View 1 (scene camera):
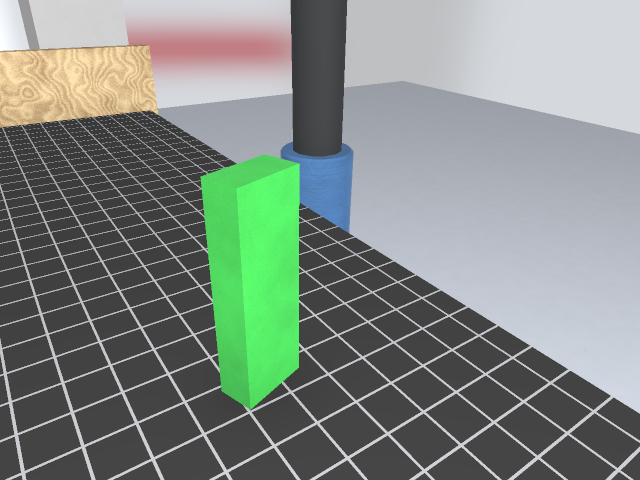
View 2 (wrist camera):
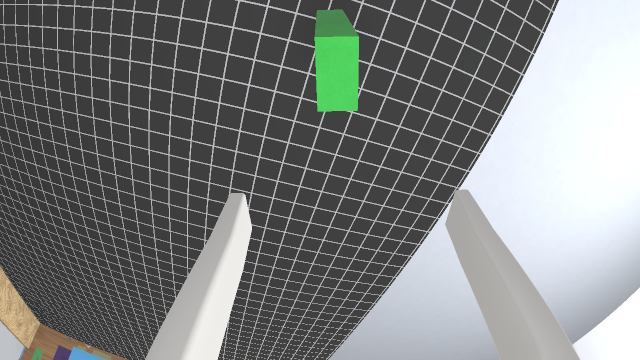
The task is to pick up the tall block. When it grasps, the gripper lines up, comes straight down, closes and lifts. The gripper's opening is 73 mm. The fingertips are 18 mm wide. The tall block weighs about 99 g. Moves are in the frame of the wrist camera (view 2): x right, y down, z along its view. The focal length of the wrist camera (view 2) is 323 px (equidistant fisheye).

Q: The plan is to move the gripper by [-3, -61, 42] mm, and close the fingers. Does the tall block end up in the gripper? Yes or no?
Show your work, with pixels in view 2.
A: Open fingertips: [263, 81] and [408, 80]
Their height above the table: 130 mm
Way in: clear.
Between the pads: nothing. They close 5 mm short of it.
Answer: No
